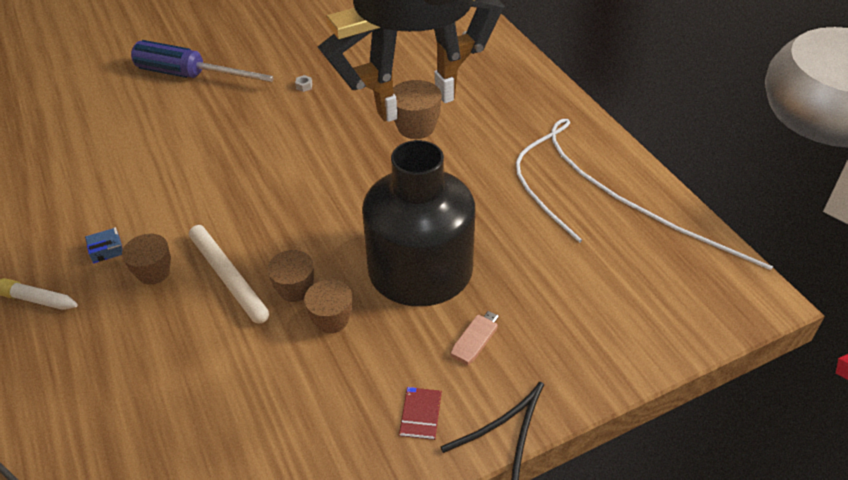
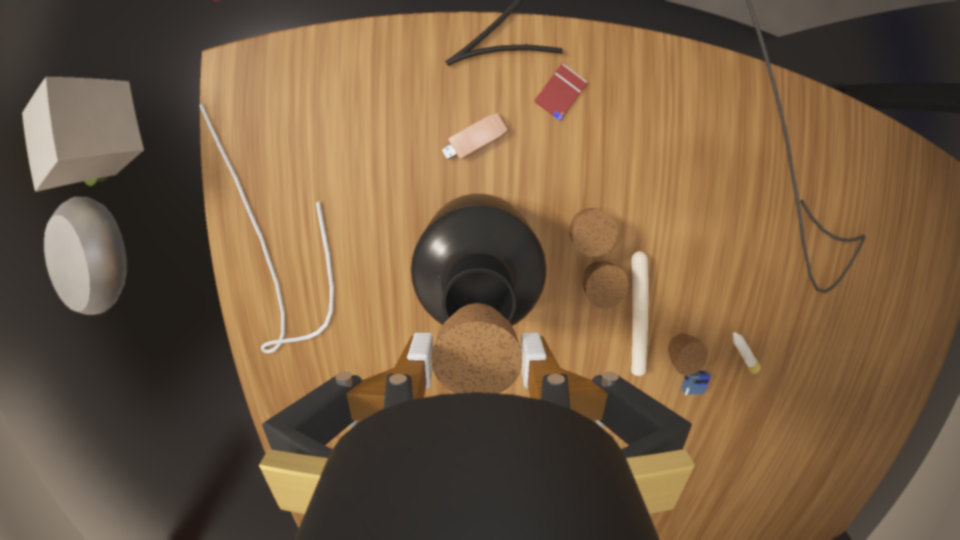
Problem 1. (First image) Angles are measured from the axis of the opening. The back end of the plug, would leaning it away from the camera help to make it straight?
No

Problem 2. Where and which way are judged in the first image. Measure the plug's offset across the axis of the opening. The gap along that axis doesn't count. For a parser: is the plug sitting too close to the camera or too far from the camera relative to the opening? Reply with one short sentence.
It is too far from the camera.

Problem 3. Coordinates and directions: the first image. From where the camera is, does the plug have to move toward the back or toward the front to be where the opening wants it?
front
